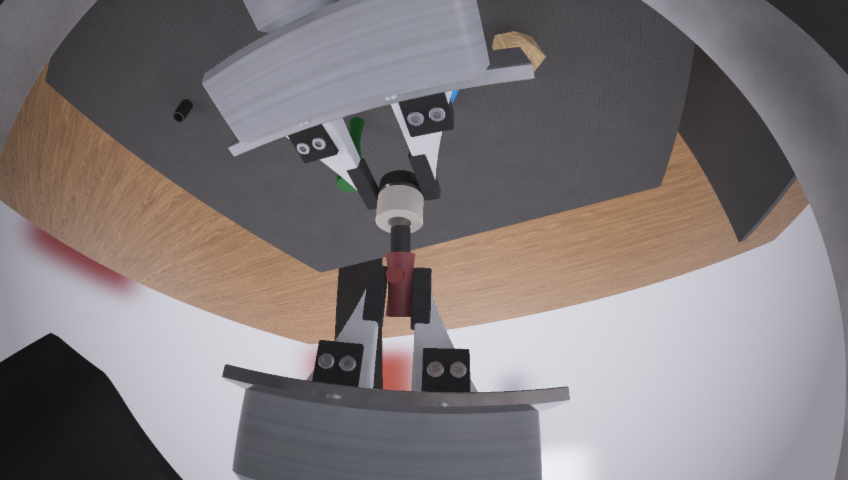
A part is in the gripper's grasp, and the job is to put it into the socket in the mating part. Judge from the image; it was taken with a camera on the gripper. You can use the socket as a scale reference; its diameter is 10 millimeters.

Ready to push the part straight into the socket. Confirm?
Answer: No. Swing the part's rear end 3 degrees left and 14 degrees towards the camera, pivoting on its tip. Shift the part 0.8 mm left and 1.3 mm towards the camera. Then push it straight in.
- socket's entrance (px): (399, 223)
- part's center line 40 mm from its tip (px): (400, 316)
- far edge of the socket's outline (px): (398, 228)
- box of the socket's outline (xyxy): [388, 217, 410, 228]
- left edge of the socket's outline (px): (388, 222)
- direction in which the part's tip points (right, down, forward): [-0.01, -0.97, 0.24]
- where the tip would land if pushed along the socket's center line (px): (400, 224)
